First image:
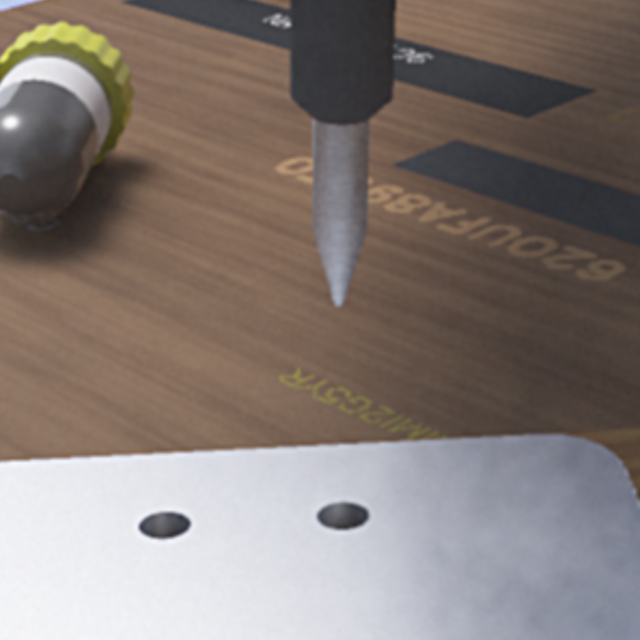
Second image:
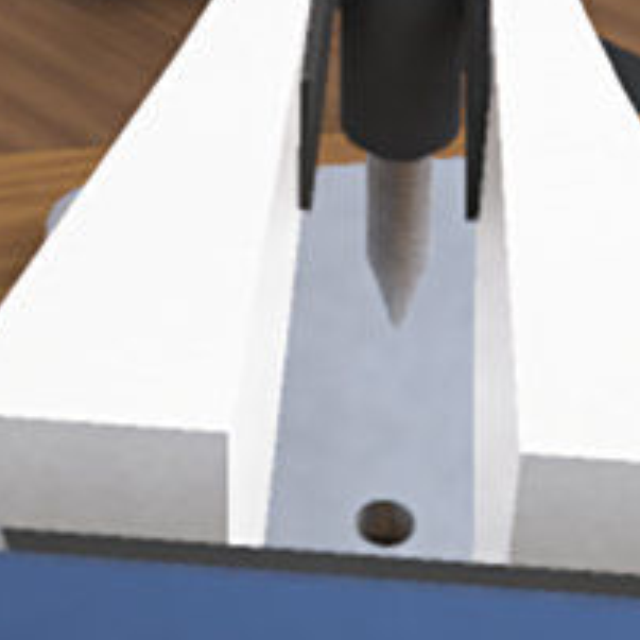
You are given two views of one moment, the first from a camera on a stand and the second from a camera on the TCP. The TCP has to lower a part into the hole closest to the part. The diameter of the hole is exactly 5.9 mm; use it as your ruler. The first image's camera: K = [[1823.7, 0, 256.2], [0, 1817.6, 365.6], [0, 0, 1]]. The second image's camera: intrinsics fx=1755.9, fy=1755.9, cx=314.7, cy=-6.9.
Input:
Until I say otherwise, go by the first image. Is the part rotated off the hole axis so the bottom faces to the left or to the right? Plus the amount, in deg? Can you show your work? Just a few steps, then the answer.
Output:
Bottom at (338, 304)
30 mm back along its center line: (342, 23)
If it were straight, that would be at (331, 22)
The difference has a component of 11.0 px to the right
At about 10.44 px/mm, that's 11.0 / 10.44 = 1.1 mm
Its upper end leans asin(1.1 / 30) = 2° that way, so its bottom points to the left
=> Left, 2°
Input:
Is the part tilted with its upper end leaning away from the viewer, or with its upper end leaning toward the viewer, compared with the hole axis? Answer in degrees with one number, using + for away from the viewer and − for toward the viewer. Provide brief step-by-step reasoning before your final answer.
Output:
If it were straight, the part would be seen about 65° from end-on
It's seen about 64° from end-on
Its upper end leans 65 - 64 = 1° toward the viewer, so its bottom points away from the viewer
=> -1
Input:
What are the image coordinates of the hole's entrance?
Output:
(343, 515)
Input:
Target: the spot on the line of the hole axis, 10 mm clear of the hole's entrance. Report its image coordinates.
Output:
(341, 437)
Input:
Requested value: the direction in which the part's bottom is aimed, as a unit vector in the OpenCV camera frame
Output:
[0.01, 0.89, 0.46]
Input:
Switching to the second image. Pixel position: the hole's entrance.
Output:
(385, 523)
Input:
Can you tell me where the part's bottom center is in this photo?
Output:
(397, 326)
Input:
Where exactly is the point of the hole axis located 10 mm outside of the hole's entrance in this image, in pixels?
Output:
(390, 450)
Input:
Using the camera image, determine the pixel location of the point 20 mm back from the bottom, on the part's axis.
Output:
(400, 147)
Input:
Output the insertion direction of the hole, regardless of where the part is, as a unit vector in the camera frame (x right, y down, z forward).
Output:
[-0.02, 0.84, 0.53]
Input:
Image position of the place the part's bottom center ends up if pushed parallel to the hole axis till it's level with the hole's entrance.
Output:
(384, 522)
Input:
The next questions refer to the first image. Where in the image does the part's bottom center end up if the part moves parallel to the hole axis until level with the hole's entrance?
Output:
(343, 516)
